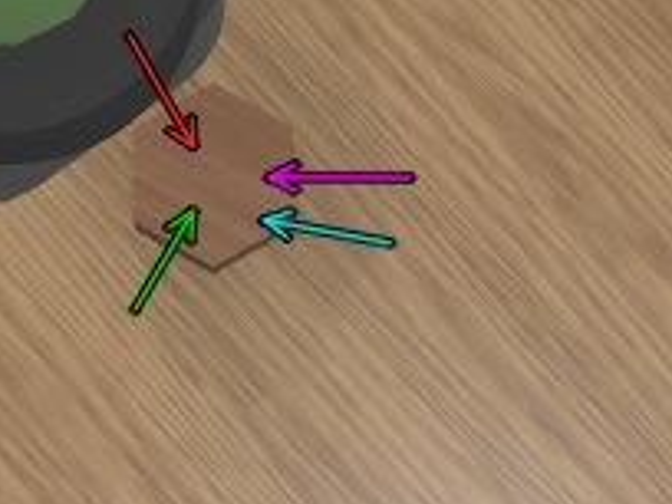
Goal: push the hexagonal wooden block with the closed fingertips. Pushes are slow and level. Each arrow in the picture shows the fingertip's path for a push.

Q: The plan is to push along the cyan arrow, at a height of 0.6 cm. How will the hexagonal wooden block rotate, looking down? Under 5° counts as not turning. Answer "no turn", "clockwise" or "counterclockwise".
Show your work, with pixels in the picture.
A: The push goes from (391, 243) to (264, 220).
In the picture, it goes mostly left.
The center of mass is at (213, 180).
The push's line passes below the center of mass.
Pushing left, below the center of mass, turns it clockwise.
Answer: clockwise
